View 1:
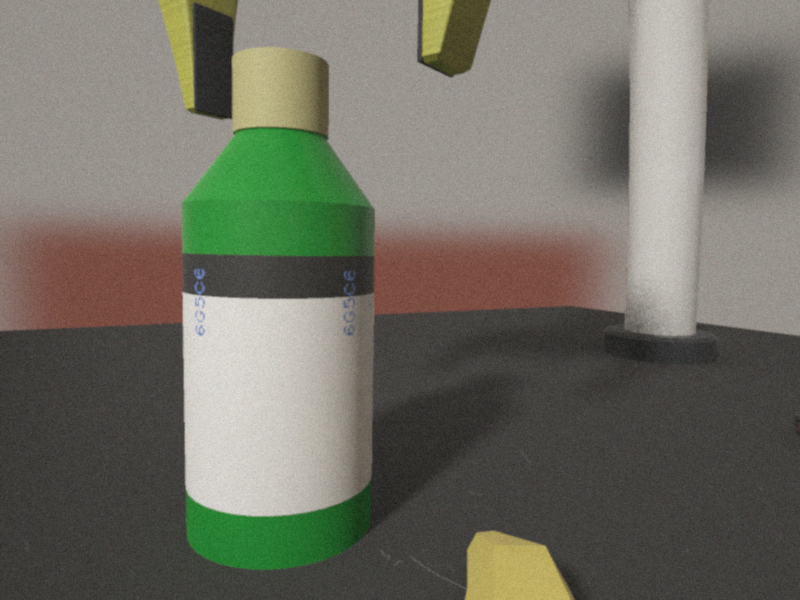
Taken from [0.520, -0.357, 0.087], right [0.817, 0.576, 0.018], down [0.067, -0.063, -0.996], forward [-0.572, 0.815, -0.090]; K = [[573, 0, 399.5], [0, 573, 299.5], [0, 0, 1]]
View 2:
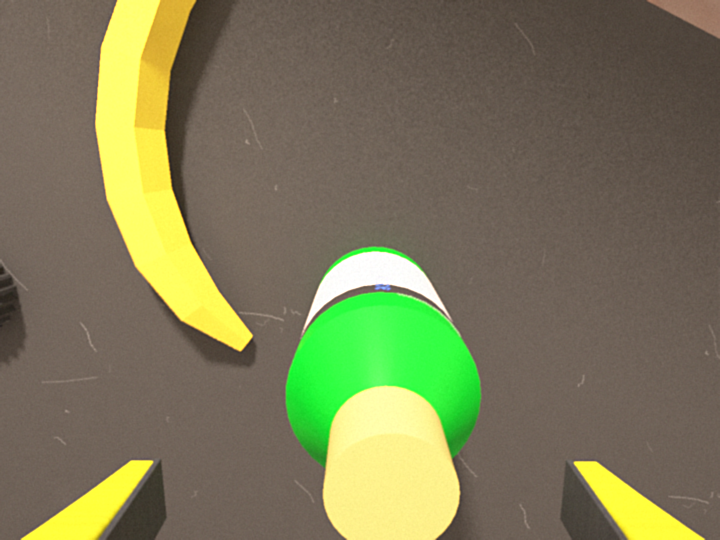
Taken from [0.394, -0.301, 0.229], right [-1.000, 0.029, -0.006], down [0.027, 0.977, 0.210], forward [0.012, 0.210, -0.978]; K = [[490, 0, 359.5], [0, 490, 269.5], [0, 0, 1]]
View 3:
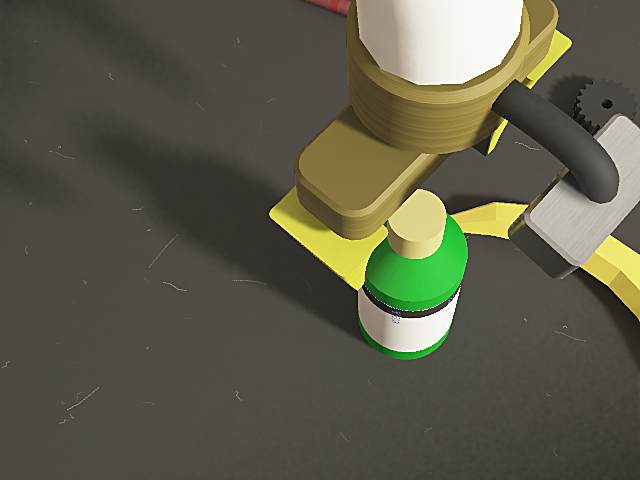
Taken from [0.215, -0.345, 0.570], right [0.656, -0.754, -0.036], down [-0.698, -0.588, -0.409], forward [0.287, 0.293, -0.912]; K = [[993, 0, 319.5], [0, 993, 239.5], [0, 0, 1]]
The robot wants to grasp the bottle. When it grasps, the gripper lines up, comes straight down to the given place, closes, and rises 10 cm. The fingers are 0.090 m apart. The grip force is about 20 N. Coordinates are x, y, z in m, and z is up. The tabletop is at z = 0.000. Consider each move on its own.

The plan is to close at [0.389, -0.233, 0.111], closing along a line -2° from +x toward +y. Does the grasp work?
Yes.

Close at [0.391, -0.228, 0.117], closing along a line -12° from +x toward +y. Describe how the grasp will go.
It's held firmly, and lifts cleanly.

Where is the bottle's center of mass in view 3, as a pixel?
[409, 278]

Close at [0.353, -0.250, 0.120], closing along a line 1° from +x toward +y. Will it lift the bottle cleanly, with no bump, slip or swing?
No

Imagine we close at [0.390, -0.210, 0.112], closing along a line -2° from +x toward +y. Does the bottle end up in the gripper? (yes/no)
no

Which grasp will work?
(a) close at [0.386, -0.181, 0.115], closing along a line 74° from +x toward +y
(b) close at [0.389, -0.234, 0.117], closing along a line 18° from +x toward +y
(b)

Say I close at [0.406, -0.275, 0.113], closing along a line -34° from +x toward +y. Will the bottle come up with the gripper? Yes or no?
No

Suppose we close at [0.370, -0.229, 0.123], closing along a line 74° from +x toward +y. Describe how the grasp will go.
It slips out as the fingers close.

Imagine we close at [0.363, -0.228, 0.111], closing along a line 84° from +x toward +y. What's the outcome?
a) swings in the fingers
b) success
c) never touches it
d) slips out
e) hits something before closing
c

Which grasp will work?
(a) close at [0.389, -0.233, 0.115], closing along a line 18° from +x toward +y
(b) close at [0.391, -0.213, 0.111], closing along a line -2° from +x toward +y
(a)

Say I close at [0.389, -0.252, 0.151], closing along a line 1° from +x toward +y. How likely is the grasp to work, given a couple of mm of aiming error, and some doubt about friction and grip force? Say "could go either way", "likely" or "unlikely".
unlikely
